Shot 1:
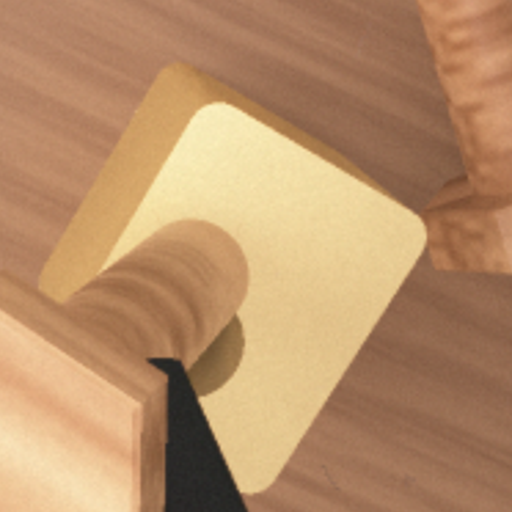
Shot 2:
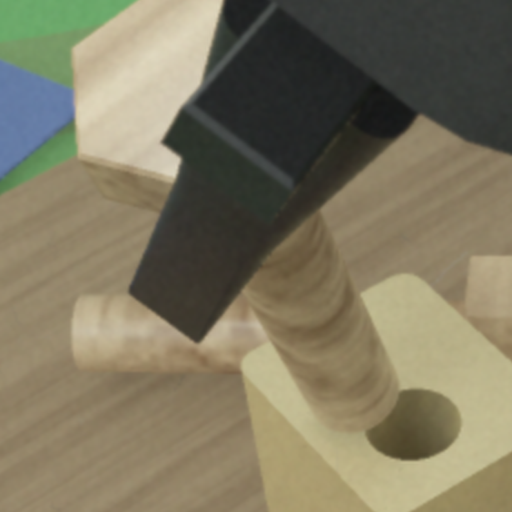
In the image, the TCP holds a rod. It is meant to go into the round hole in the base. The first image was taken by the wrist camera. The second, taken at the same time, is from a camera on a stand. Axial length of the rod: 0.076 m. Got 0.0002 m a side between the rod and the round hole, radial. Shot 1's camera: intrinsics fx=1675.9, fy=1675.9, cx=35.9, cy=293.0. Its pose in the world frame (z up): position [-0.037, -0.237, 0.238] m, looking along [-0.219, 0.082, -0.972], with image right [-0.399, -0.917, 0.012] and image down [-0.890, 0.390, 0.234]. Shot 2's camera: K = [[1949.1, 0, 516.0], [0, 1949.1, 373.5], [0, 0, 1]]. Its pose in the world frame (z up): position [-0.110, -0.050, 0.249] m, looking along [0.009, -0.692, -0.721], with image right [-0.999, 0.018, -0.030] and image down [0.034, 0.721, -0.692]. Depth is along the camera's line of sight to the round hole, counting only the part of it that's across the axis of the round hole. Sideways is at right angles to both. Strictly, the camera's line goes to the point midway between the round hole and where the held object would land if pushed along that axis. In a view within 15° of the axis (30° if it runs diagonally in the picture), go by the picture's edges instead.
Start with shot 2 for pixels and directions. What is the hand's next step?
Swing the rod's back end 10° to the right and 16° further from the camera, pivoting on its tip. Shift the rod 7.8 mm to the right and 4.6 mm nearer to the camera. Then guide it straight in.
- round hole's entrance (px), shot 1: [186, 343]
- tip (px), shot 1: [192, 275]
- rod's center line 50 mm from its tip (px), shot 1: [70, 391]
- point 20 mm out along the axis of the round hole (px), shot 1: [205, 392]
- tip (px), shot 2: [353, 390]
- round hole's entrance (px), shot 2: [413, 424]
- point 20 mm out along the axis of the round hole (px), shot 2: [402, 323]
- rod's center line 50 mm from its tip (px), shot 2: [255, 203]
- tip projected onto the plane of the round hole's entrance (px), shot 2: [355, 406]
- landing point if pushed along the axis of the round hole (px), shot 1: [189, 269]

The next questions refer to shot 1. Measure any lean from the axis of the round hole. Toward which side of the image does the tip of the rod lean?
Right

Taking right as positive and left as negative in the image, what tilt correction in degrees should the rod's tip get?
-16°

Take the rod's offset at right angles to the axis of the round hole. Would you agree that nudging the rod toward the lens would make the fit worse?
Yes

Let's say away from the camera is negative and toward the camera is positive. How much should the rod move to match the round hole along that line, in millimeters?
-8.3 mm
